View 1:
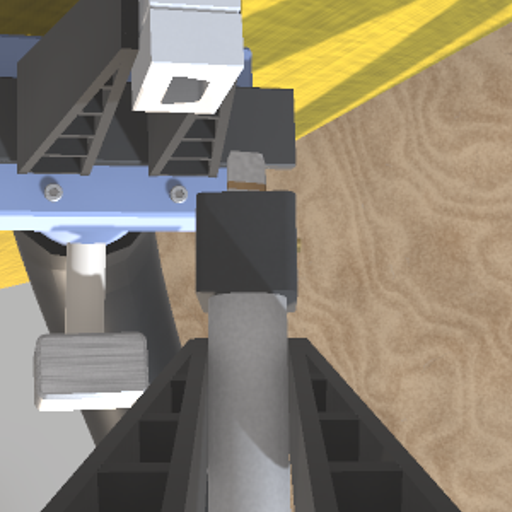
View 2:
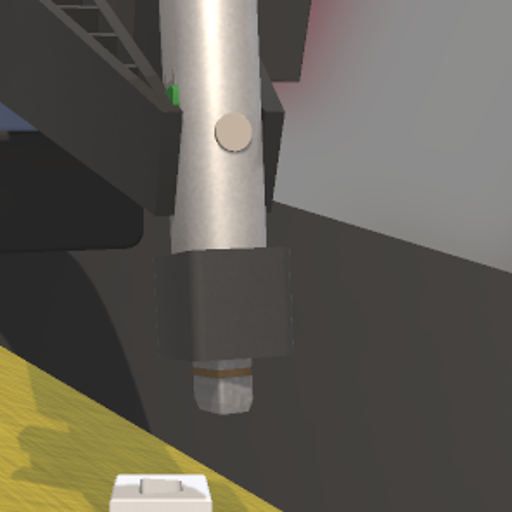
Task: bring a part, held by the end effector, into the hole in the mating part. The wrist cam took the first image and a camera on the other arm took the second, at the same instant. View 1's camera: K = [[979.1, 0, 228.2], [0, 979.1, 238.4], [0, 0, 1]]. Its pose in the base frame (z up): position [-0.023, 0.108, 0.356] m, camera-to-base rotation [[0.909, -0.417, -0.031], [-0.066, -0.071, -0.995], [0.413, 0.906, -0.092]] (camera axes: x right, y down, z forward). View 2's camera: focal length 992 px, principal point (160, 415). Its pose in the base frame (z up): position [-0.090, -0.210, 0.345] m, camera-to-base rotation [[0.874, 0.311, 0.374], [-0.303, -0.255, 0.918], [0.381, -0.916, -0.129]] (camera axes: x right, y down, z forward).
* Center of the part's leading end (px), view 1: (246, 161)
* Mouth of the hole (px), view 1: (185, 91)
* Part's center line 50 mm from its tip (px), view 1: (249, 448)
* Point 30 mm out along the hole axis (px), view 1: (193, 256)
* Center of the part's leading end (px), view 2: (225, 410)
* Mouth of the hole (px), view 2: (160, 485)
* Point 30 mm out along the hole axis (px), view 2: (160, 303)
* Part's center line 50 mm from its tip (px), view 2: (211, 96)
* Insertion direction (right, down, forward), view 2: [0.00, 0.99, 0.12]
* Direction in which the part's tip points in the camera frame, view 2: [0.05, 0.99, 0.11]
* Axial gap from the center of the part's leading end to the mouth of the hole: 1.3 cm
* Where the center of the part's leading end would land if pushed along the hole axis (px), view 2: (224, 486)
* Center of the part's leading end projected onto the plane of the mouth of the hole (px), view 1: (243, 94)
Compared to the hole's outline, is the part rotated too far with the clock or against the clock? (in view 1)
against
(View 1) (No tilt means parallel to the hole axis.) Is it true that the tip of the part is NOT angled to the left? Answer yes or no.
yes
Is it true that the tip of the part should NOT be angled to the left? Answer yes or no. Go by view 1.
no
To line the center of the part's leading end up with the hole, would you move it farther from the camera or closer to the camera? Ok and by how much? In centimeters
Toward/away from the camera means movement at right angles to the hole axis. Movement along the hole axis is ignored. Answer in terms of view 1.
Closer, 0.3 cm
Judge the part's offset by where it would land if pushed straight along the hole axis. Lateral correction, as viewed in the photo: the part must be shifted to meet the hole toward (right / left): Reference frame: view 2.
Left
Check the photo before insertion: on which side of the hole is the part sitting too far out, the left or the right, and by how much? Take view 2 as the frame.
The right, 11 mm
